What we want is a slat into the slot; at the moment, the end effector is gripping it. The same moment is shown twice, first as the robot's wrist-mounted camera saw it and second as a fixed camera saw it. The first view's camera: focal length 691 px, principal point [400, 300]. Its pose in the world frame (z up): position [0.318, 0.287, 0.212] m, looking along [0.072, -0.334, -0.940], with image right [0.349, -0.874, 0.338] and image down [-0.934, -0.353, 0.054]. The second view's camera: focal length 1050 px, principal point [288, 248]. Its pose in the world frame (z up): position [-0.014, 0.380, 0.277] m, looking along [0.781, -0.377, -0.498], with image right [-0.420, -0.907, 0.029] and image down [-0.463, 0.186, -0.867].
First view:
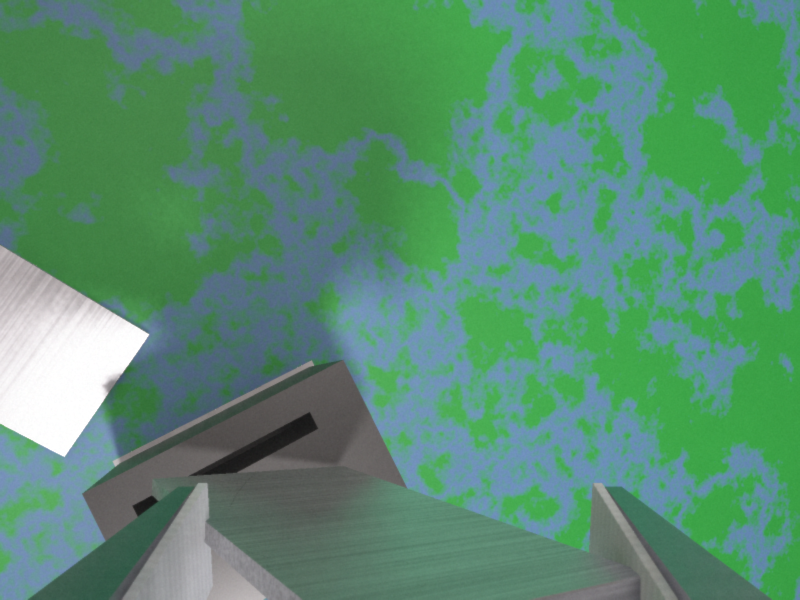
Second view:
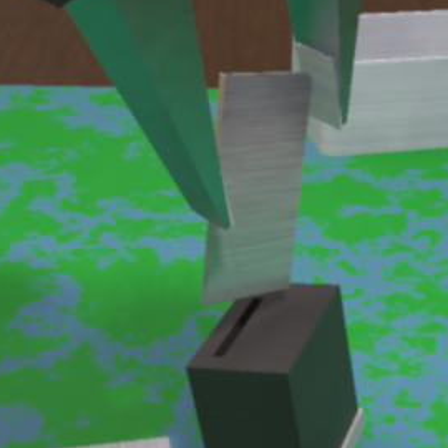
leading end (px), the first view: [254, 478]
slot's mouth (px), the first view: [228, 465]
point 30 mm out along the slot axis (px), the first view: [232, 484]
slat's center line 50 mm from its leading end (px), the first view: [374, 540]
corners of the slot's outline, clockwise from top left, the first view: [132, 505], [309, 411], [318, 428], [141, 524]
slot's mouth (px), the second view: [239, 325]
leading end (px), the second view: [246, 295]
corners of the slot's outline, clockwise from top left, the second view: [253, 297], [264, 297], [223, 357], [212, 356]
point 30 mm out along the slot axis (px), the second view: [224, 253]
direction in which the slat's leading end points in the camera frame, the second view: [-0.10, 0.95, 0.30]
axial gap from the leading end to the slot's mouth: 10.9 mm
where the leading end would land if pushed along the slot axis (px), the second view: [251, 321]
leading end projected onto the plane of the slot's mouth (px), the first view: [251, 472]
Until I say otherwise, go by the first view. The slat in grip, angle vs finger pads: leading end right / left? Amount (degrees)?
left, 32°
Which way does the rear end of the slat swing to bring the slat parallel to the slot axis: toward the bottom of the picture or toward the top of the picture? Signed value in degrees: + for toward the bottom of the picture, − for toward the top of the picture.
-4
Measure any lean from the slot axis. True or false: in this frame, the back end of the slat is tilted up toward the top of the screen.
False
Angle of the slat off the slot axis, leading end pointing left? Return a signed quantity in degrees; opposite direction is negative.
17
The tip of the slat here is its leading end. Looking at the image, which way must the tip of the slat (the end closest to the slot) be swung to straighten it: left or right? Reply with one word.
right
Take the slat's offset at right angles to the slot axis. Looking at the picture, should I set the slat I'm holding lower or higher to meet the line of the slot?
higher
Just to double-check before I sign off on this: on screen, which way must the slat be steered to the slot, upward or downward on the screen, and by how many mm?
Upward, 1.6 mm
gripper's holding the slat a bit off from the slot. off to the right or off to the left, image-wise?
to the right
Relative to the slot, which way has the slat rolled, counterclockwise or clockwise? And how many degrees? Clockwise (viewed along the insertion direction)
clockwise, 28°
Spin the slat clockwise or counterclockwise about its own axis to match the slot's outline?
counterclockwise
